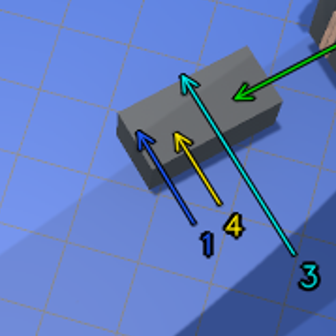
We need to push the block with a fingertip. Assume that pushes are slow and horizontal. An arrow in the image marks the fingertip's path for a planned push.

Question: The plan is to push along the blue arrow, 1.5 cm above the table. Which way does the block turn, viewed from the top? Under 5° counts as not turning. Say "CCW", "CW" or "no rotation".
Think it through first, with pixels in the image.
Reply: The push goes from (193, 223) to (138, 132).
In the image, it goes mostly up.
The center of mass is at (197, 118). Projected to the push's height, it's at (199, 113).
The push's line passes left of the center of mass.
Pushing up, left of the center of mass, turns it clockwise.
Answer: CW
